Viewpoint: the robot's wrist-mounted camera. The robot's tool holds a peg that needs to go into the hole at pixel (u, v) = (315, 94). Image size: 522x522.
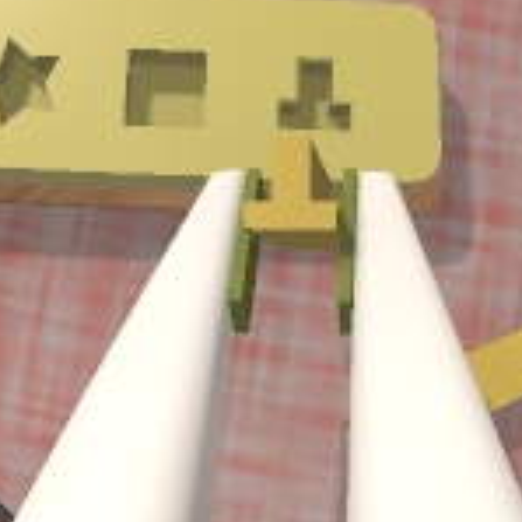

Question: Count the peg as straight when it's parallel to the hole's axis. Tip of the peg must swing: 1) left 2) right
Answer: 1

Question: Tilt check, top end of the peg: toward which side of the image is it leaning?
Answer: Left

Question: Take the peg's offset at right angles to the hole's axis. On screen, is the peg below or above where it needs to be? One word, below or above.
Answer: below

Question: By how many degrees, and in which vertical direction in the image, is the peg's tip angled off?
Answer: 4° up
